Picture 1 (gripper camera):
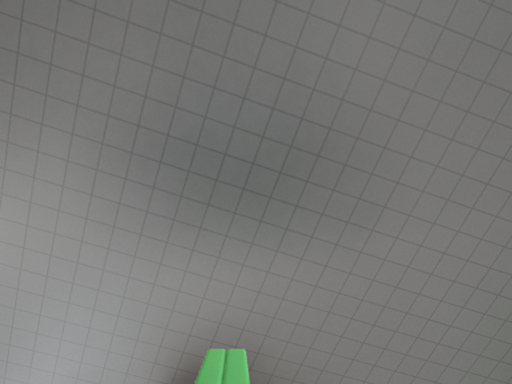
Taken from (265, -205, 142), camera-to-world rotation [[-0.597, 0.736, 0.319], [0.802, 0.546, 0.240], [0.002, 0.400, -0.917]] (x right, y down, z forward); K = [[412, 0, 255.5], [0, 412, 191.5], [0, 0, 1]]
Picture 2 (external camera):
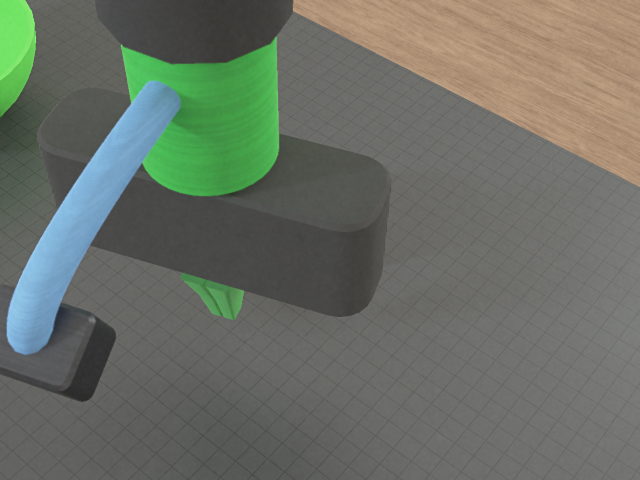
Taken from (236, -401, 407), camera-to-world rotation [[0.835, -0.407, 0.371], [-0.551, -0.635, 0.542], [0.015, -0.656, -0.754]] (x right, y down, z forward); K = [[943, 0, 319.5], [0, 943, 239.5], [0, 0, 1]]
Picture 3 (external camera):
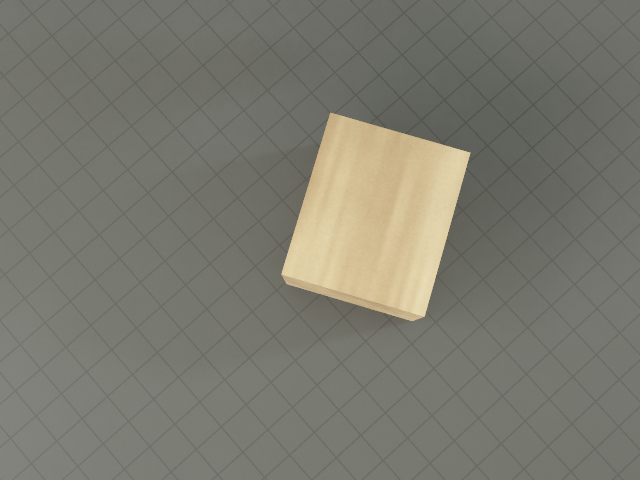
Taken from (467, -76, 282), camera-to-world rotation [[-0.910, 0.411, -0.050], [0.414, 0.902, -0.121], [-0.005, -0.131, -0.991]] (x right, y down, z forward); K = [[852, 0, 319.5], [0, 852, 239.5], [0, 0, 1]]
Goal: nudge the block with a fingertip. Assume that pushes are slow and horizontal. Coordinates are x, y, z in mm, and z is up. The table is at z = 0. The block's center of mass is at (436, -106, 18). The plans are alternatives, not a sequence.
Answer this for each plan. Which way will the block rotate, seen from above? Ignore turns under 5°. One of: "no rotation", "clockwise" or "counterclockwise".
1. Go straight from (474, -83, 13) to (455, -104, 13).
clockwise
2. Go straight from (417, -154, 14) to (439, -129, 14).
counterclockwise
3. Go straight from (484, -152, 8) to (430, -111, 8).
clockwise
